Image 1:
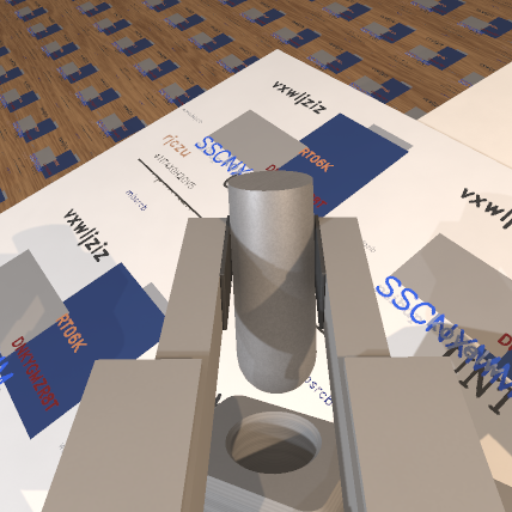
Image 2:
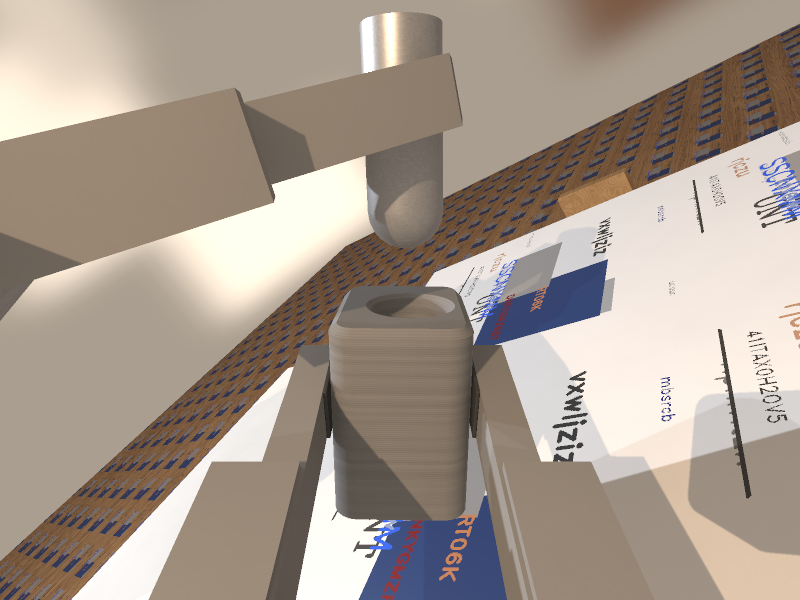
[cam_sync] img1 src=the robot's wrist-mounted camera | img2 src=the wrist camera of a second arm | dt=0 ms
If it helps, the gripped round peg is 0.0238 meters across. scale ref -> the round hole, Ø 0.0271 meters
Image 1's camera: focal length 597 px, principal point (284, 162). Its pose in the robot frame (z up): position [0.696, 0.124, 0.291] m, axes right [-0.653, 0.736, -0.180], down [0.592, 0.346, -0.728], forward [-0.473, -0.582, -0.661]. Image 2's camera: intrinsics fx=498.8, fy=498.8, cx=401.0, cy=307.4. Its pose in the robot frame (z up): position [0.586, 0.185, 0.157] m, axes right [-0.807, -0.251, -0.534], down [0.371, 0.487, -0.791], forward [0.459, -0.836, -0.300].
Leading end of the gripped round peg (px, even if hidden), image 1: (278, 386)
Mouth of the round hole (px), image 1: (273, 440)
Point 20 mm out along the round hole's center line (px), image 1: (273, 381)
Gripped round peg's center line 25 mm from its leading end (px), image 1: (275, 309)
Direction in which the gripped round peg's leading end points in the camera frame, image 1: [0.03, 0.98, 0.21]
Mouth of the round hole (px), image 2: (410, 304)
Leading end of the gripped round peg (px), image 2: (406, 247)
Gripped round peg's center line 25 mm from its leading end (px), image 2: (404, 166)
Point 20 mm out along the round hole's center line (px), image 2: (410, 245)
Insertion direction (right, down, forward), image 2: [0.00, 0.96, 0.29]
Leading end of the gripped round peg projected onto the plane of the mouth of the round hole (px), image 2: (405, 306)
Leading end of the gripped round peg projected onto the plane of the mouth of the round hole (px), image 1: (278, 445)
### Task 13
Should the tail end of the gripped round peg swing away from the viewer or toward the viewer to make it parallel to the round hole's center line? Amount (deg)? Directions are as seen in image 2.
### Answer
1° toward
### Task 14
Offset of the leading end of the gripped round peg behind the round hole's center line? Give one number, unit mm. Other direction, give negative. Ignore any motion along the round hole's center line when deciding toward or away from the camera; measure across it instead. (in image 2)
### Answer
-2
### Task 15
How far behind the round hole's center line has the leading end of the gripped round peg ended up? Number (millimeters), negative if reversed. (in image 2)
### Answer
-2
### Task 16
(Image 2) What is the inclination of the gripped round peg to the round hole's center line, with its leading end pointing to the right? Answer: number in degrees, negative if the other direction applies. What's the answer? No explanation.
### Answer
2
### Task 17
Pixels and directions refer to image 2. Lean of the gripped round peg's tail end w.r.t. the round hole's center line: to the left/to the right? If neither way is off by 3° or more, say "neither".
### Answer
neither
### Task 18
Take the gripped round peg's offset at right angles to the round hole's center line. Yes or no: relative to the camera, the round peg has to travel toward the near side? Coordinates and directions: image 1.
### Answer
No
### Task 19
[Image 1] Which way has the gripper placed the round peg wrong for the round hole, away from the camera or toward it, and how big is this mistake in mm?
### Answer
Toward the camera, 2 mm.
